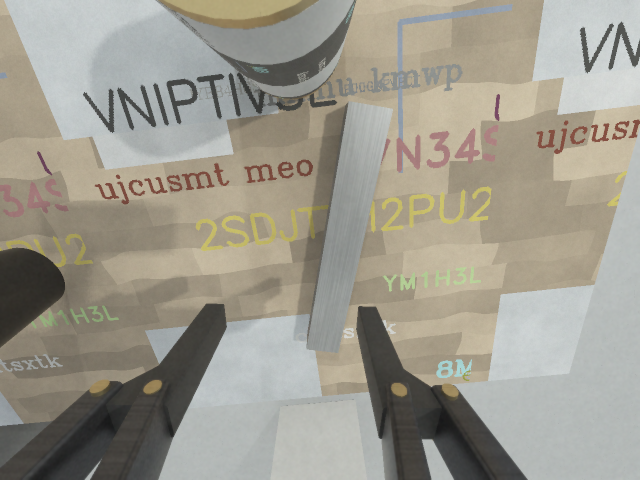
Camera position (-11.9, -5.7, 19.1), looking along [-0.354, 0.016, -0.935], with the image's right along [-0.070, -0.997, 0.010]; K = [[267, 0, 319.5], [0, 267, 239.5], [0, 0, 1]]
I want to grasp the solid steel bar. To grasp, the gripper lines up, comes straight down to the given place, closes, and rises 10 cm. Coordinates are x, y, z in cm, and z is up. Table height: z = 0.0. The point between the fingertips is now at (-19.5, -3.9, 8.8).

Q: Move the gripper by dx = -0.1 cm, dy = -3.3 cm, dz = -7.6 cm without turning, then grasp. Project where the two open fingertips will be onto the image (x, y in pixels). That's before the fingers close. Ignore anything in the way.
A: (304, 249) and (387, 251)

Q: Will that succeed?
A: Yes.

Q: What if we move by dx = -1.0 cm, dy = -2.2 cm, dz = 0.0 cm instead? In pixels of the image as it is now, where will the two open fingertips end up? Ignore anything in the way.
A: (275, 331) and (402, 333)

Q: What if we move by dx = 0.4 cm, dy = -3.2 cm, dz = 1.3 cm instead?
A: (291, 323) and (439, 325)

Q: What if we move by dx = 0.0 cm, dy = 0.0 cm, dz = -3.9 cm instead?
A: (247, 275) and (348, 277)

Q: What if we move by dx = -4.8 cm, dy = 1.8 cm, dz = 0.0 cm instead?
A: (209, 393) and (325, 395)
